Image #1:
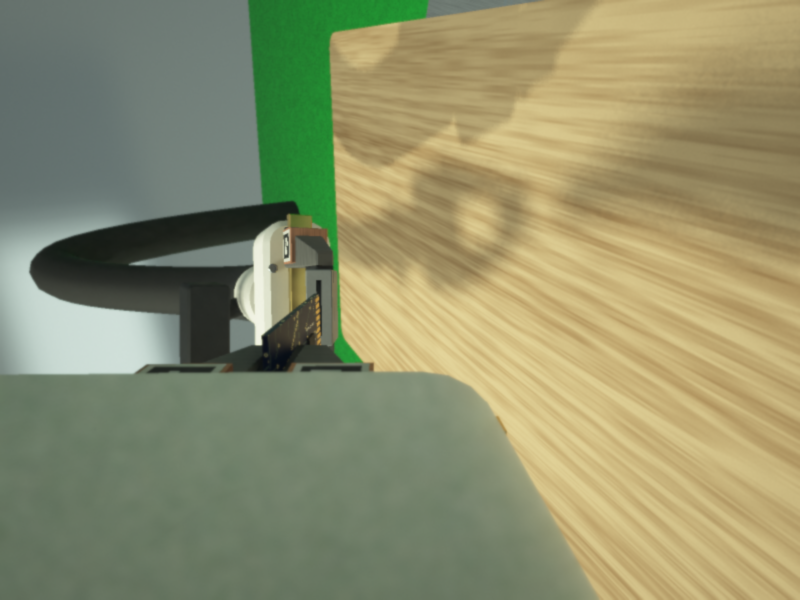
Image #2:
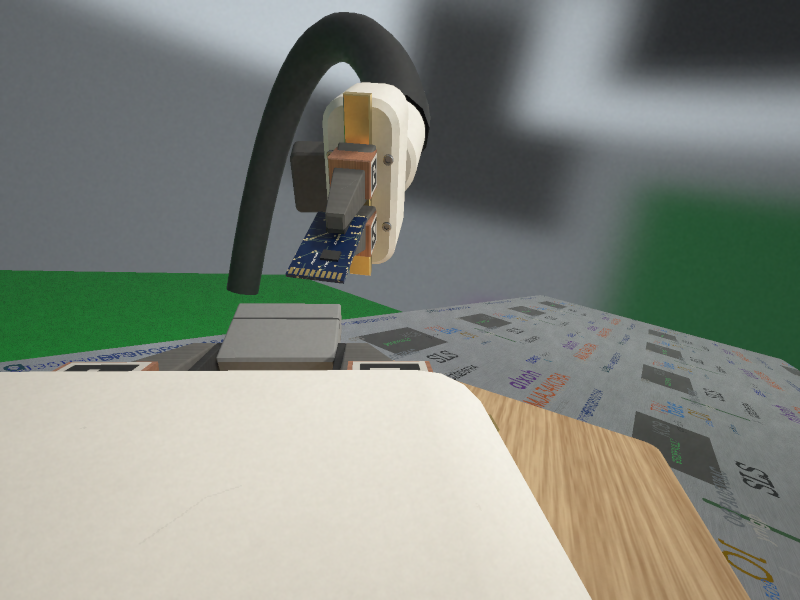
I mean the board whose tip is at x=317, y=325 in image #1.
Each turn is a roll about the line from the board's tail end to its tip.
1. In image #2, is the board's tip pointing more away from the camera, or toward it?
Toward
